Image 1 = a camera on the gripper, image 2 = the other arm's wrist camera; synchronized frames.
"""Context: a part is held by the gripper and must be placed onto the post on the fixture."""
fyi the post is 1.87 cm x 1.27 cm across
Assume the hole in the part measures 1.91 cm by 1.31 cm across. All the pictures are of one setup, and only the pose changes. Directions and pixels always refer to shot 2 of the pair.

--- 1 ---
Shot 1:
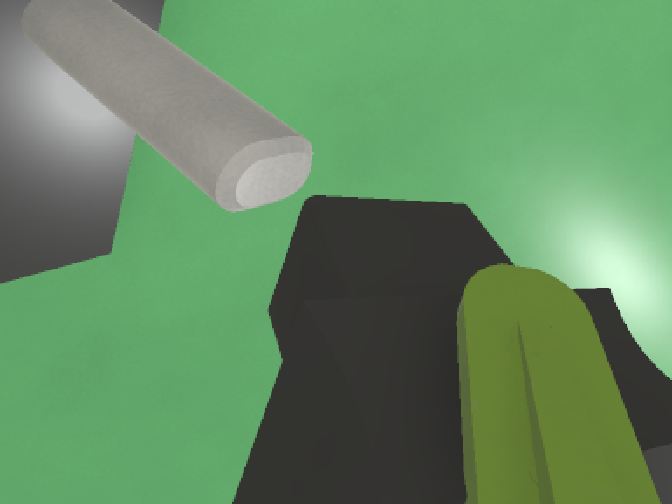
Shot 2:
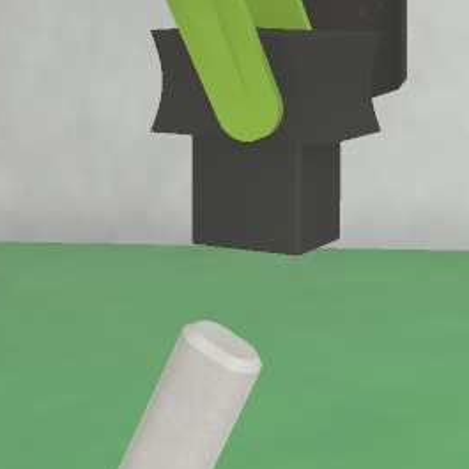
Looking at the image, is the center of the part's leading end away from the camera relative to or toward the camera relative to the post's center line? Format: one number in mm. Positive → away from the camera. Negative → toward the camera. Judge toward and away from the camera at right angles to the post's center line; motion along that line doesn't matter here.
+1.5
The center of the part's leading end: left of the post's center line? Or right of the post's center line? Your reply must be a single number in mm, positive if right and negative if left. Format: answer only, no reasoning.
-1.1
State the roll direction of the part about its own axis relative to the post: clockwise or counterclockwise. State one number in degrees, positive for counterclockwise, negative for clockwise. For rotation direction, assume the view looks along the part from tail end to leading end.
-1
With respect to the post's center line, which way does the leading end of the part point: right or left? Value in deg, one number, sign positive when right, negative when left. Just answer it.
+24
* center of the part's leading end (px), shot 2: [266, 241]
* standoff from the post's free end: 23.3 mm

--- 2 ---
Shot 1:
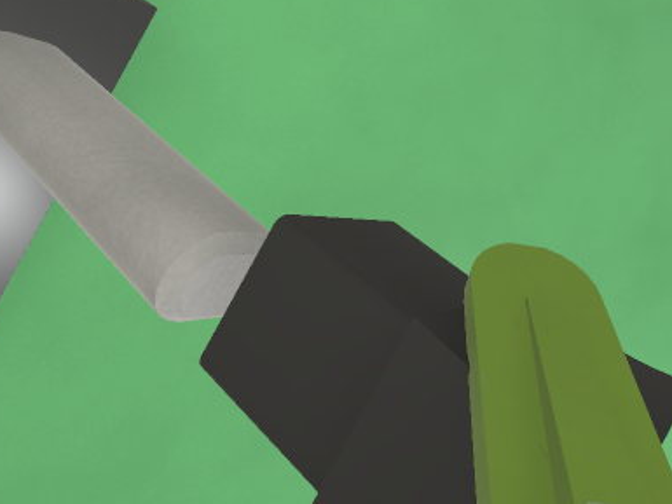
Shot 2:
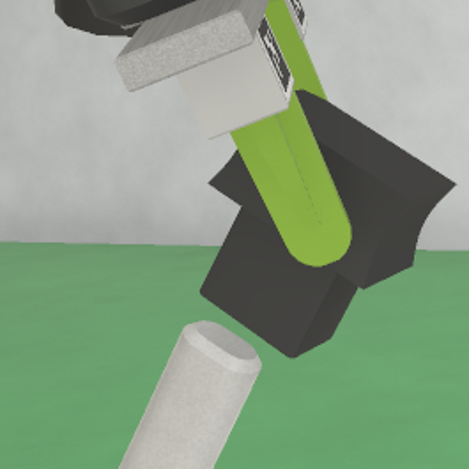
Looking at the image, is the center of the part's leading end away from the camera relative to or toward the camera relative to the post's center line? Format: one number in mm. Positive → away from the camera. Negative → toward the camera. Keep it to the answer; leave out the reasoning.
+3.1
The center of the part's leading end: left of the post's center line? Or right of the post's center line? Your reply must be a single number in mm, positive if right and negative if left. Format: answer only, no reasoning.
+5.4
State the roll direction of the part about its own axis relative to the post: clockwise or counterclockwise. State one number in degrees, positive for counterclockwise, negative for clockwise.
0
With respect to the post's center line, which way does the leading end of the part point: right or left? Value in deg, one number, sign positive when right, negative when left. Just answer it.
-2
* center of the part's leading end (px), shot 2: [265, 316]
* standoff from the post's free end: 7.3 mm
